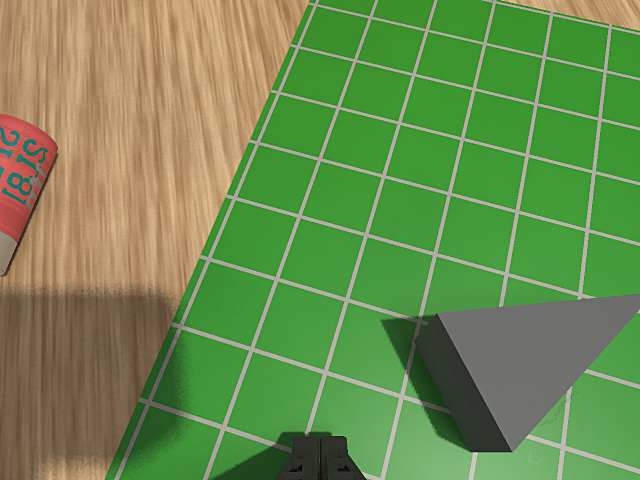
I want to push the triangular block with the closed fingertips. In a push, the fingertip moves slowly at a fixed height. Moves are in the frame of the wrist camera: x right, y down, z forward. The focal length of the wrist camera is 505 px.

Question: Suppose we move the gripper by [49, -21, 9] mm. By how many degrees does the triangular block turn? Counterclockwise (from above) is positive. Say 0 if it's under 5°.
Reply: 0
